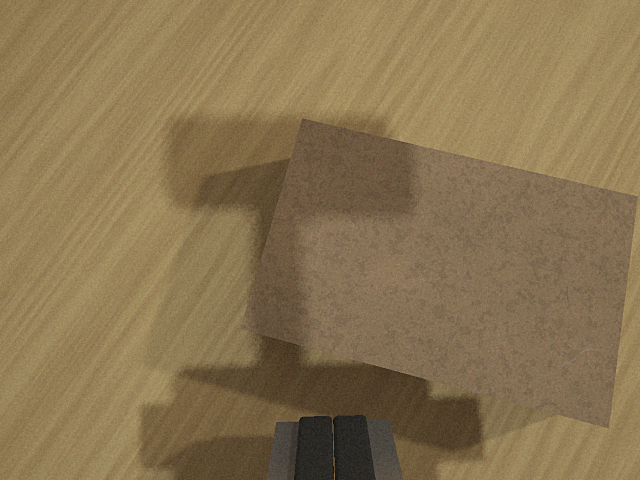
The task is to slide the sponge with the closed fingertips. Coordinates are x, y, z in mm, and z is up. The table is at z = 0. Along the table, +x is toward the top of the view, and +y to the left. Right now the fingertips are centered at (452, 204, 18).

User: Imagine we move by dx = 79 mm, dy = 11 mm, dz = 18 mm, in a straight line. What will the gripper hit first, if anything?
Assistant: The sponge

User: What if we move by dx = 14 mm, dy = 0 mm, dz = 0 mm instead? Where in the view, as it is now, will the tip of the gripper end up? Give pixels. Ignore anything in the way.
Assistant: (332, 382)
